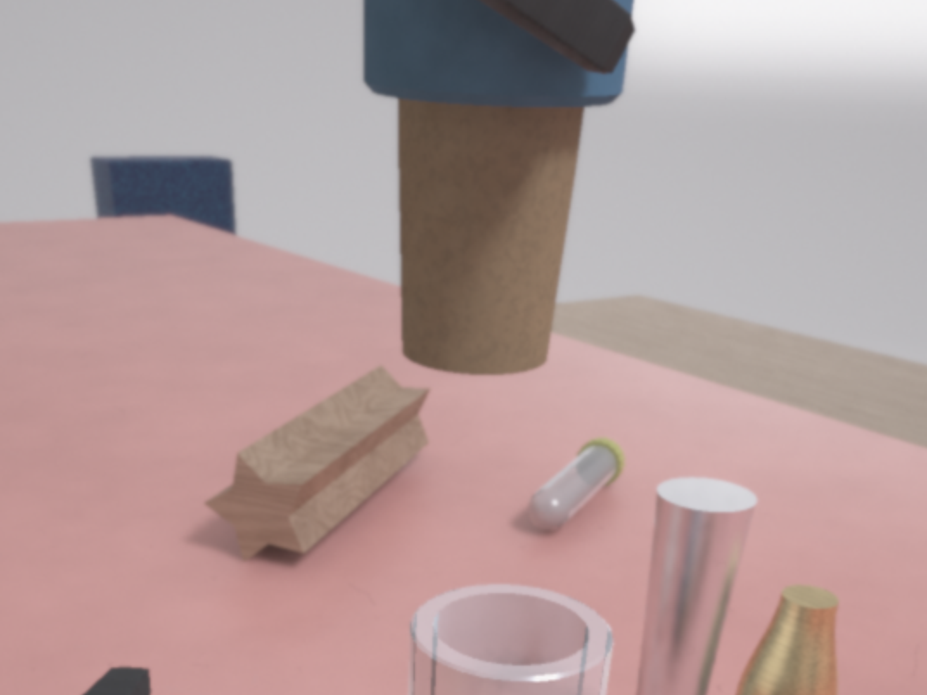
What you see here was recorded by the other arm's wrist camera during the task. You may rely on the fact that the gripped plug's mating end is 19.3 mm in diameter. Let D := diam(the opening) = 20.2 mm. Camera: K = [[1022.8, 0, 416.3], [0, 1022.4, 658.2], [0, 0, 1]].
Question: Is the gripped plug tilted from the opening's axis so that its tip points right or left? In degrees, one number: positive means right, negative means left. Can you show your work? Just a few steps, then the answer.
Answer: Tip at [474, 353]
30 mm back along its center line: [493, 60]
If it were straight, that would be at [490, 60]
The difference has a component of 3.7 px right
At about 9.67 px/mm, that's 3.7 / 9.67 = 0.4 mm
Its top leans asin(0.4 / 30) = 1° that way, so its tip points left
Answer: -1

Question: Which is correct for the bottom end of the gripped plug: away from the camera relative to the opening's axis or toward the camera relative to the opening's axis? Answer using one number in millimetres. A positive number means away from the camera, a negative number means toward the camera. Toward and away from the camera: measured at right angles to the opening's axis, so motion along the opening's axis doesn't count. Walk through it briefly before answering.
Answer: Tip at [474, 353], opening at [511, 626]
Gap along the axis ≈ 33.4 mm
Pushed straight in, it lands at [460, 605]
Its miss has a component of 18.3 px away from the camera
Scale that way ≈ 3.43 px/mm
Offset = 18.3 / 3.43 = 5.3 mm
Answer: 5.3

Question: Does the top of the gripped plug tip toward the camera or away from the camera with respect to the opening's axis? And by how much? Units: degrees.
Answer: toward, 3°

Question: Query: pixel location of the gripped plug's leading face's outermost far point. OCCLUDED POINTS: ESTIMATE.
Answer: [477, 334]

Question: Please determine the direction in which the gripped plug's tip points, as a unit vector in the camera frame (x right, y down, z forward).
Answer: [-0.04, 0.84, 0.54]
